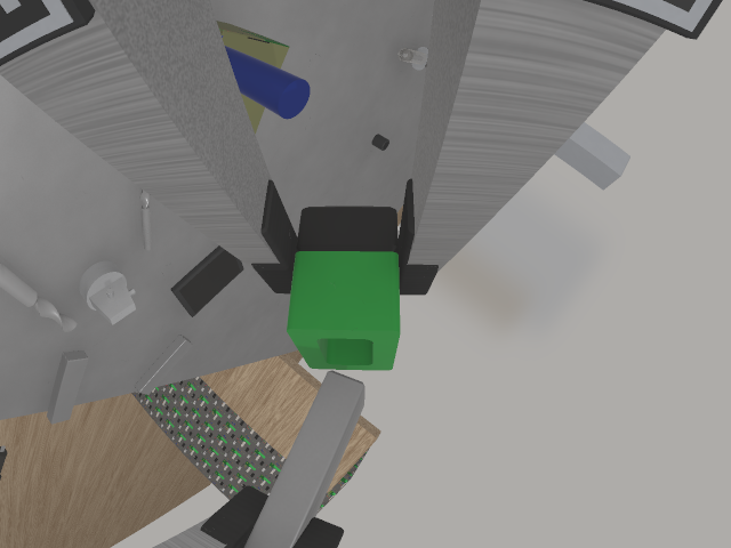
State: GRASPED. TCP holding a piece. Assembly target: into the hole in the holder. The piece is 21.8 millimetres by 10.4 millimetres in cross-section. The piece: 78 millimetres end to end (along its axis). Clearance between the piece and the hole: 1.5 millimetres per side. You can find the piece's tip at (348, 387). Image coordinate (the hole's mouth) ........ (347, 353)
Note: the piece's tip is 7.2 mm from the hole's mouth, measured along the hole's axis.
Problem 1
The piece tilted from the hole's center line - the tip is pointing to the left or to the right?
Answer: right
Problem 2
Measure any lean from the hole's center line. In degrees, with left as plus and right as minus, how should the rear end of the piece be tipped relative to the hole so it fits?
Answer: -21°
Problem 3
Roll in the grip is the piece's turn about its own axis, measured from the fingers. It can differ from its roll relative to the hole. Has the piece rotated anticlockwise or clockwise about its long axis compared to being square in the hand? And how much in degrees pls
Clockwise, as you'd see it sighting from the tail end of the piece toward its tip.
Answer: 0°
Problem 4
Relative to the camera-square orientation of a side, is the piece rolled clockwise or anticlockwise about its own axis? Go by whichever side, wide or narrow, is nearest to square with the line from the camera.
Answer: anticlockwise
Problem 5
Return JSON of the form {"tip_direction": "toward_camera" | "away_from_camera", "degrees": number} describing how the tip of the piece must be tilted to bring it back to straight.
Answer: {"tip_direction": "toward_camera", "degrees": 5}
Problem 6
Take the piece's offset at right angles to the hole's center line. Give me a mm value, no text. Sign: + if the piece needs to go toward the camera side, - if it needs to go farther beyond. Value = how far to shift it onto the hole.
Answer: 9.8
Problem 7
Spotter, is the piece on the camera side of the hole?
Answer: No
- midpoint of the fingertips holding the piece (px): (289, 522)
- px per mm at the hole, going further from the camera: 1.0
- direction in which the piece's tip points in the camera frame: [0.37, -0.77, 0.53]
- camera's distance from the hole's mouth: 9.9 cm
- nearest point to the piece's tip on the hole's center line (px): (346, 380)
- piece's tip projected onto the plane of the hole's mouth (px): (349, 363)
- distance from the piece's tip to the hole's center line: 9.8 mm
